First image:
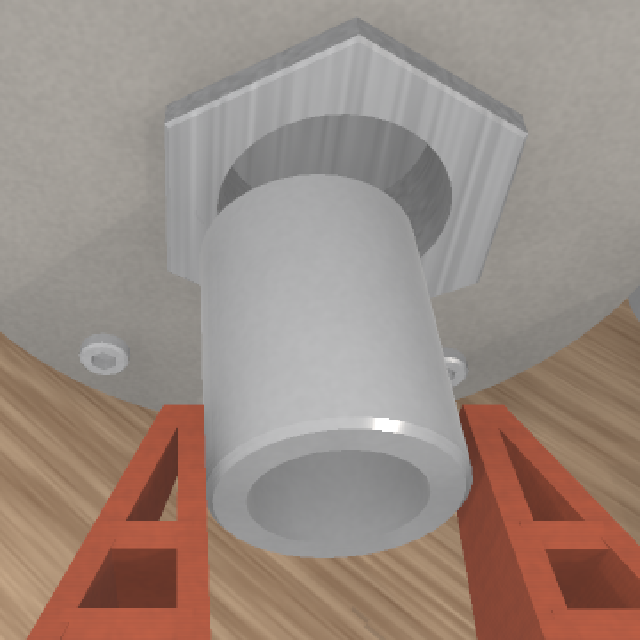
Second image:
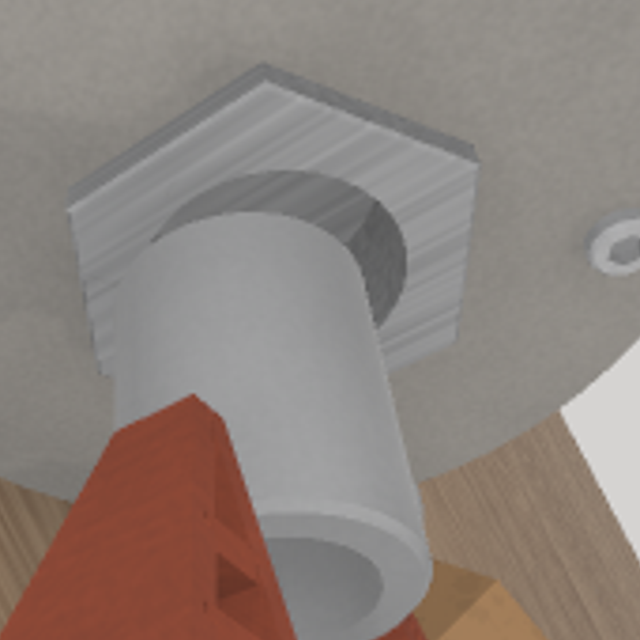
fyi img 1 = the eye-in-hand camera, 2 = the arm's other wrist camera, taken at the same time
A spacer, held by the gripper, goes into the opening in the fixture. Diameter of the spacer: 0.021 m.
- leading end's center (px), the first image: (306, 256)
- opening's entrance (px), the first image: (332, 210)
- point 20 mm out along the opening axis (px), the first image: (345, 364)
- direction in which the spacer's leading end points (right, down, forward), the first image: [0.01, -0.74, 0.67]
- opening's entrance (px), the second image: (272, 281)
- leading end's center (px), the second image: (237, 309)
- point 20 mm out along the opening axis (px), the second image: (299, 456)
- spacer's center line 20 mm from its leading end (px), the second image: (262, 507)
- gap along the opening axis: 4 mm
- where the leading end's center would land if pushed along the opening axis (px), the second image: (233, 276)
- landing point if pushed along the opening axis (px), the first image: (304, 227)

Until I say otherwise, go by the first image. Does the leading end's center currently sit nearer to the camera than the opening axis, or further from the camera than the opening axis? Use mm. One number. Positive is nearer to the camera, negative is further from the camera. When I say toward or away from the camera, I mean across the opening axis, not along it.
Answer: -2

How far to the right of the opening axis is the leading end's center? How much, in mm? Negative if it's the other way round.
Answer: -3

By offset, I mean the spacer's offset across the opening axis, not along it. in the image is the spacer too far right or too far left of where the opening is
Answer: too far left

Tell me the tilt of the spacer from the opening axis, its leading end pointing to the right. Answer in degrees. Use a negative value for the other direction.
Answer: -3

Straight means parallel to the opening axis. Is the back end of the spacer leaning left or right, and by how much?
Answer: Right, 3°

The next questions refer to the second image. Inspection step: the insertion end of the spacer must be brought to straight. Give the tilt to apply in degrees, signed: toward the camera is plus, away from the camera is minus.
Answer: -3°
